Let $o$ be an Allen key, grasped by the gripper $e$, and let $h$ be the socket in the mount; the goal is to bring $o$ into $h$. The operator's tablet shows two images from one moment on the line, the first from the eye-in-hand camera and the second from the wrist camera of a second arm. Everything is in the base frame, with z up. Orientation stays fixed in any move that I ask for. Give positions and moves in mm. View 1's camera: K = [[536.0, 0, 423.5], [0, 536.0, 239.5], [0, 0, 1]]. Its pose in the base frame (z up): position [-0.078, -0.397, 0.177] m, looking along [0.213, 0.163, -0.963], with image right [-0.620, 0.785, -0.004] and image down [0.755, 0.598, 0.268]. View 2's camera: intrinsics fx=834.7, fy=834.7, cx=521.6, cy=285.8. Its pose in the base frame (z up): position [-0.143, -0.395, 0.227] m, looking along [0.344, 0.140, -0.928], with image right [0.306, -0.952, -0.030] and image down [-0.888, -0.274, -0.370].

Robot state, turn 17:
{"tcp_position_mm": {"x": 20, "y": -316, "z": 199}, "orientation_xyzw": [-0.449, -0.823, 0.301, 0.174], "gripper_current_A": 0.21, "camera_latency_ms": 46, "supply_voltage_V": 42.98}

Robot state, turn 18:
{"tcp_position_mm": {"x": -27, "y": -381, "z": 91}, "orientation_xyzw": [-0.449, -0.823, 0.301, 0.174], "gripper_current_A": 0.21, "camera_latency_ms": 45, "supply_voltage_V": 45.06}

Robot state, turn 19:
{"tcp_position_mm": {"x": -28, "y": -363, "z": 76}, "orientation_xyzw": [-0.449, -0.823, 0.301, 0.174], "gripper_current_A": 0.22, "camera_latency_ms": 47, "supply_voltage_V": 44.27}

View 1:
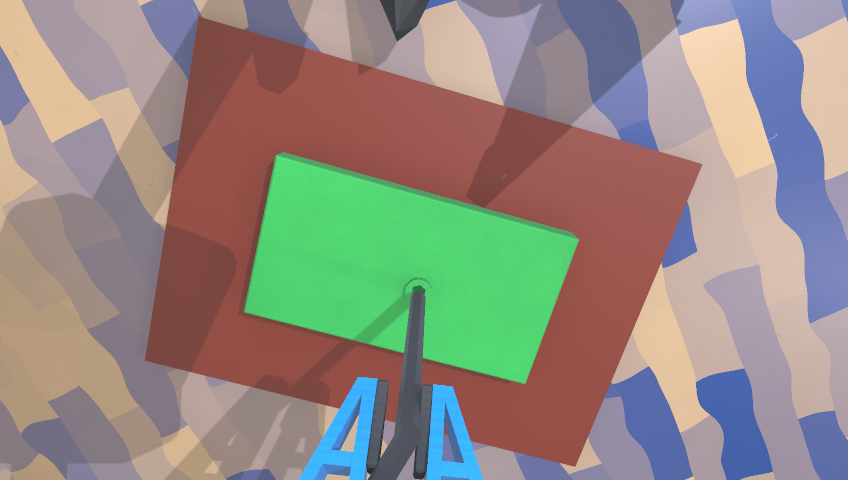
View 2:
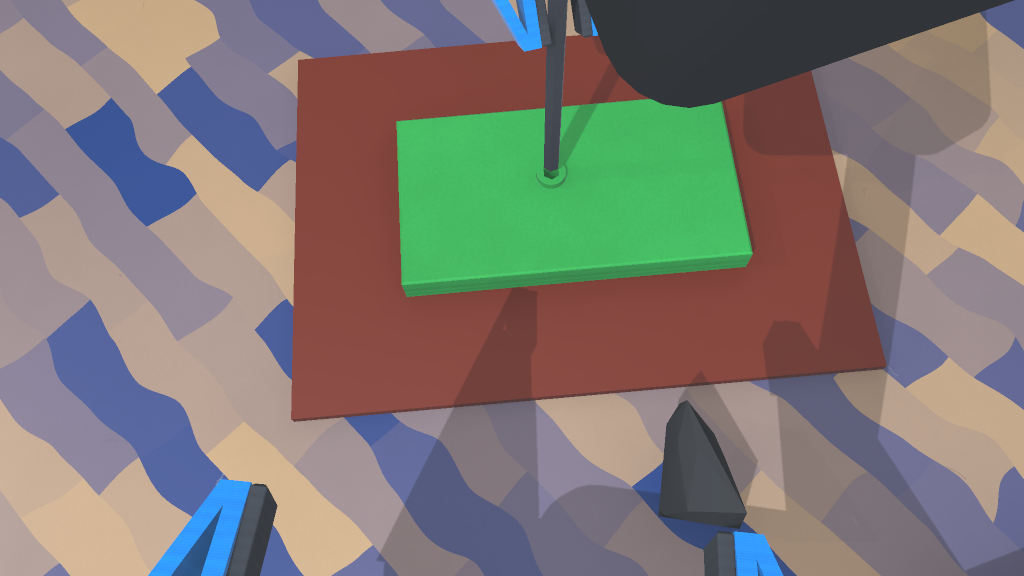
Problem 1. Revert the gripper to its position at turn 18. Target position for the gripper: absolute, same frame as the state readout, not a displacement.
{"x": -27, "y": -381, "z": 91}
